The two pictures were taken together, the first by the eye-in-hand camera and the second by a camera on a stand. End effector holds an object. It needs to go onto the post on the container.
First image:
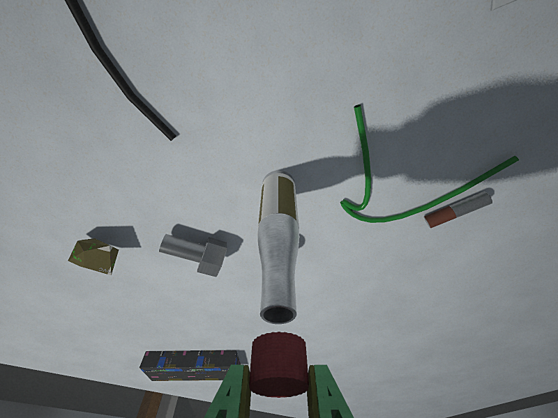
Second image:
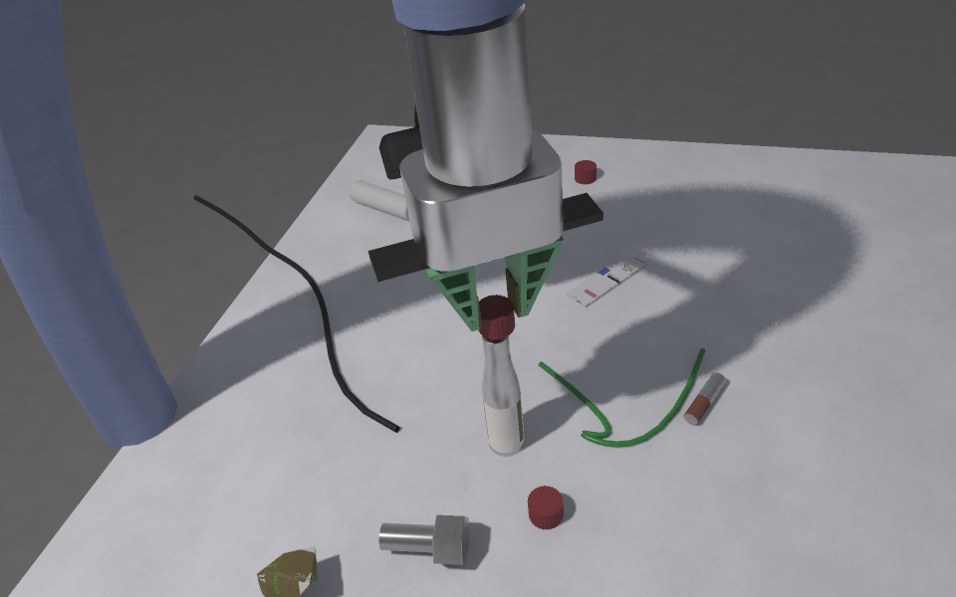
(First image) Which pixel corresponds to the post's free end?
(278, 315)

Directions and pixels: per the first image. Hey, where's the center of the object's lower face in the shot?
(278, 344)

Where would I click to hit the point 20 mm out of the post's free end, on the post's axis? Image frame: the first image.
(278, 368)

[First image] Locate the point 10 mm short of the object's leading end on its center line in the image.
(278, 373)

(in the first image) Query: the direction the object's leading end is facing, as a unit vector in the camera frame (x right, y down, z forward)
[0.00, -0.62, 0.79]

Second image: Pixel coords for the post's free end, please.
(495, 334)

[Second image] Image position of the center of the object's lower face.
(496, 326)

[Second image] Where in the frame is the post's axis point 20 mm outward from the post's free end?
(492, 309)

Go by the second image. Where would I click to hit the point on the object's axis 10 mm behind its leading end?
(495, 313)

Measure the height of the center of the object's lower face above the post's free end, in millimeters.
10.0

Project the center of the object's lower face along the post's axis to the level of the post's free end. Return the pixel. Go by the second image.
(497, 338)

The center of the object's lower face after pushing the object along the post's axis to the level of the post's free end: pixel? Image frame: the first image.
(278, 320)

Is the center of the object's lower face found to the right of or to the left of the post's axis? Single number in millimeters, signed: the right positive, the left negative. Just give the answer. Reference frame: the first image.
+0.3

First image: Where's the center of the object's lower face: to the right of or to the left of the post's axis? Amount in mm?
0.3 mm right

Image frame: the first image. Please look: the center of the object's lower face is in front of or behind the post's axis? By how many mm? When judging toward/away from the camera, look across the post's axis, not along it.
4.1 mm behind

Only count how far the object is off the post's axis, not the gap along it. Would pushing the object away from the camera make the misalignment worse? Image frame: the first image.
Yes
